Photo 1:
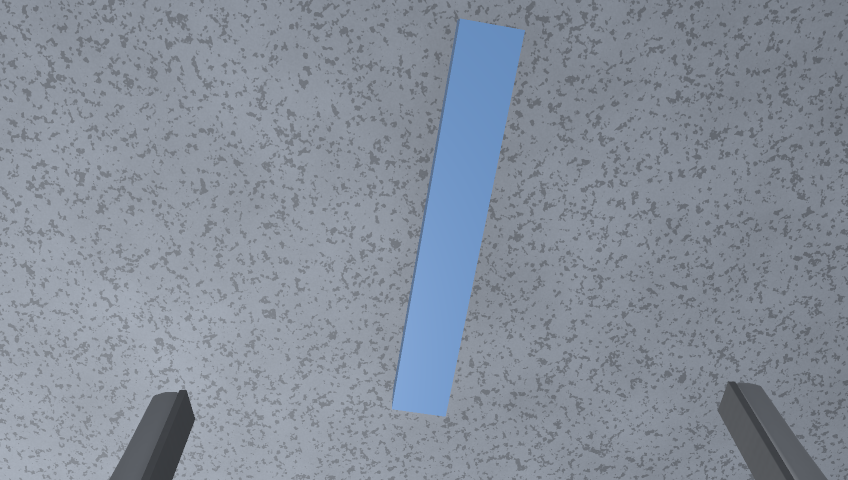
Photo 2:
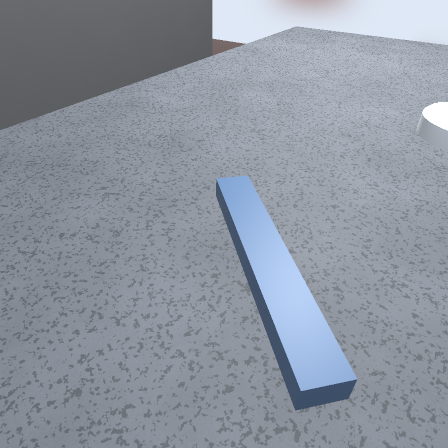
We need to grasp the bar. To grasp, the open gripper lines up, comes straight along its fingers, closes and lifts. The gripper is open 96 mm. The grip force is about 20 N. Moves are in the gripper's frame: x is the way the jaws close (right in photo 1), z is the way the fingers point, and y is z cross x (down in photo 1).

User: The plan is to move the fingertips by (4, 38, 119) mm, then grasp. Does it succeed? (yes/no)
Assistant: yes

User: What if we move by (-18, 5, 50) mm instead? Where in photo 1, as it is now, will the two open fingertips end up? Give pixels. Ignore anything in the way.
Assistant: (184, 265) and (563, 260)

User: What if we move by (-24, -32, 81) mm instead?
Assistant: (168, 85) and (532, 82)
